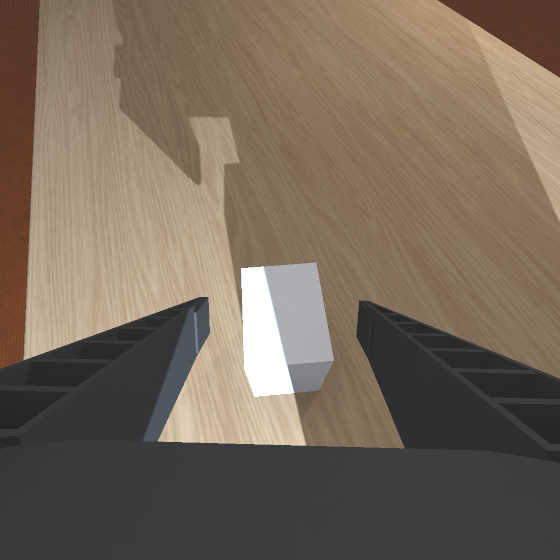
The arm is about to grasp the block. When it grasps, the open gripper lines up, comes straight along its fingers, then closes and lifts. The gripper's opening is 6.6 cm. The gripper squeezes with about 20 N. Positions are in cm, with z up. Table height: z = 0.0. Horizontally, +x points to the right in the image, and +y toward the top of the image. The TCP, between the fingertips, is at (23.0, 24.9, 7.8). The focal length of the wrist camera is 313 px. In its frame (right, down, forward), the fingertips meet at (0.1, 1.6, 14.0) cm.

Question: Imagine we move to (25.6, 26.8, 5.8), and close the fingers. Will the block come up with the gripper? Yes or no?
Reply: No

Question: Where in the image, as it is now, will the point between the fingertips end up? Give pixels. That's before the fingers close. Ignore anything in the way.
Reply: (331, 299)

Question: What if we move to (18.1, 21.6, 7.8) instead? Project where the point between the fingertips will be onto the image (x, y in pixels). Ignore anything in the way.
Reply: (158, 394)

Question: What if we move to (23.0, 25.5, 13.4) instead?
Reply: (284, 221)

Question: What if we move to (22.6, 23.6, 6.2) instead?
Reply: (274, 355)

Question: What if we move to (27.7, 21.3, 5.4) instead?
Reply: (385, 410)

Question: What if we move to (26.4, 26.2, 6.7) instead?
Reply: (351, 300)

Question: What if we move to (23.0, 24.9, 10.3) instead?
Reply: (283, 288)

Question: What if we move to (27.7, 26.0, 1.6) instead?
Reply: (356, 340)
